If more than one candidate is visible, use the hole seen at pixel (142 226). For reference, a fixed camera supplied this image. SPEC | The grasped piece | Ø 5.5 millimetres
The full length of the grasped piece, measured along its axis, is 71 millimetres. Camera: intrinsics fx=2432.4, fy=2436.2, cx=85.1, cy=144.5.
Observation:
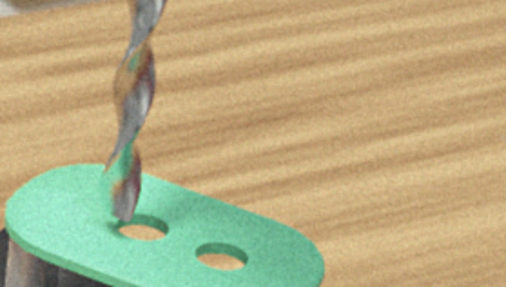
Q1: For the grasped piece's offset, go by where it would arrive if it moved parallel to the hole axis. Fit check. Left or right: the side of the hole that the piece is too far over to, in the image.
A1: Left

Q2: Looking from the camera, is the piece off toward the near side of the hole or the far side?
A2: Near side

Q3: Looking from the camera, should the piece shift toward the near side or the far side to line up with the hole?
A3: Far side

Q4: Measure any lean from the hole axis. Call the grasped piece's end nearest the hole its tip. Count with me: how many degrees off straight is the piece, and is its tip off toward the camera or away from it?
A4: 2.5 degrees, toward the camera.
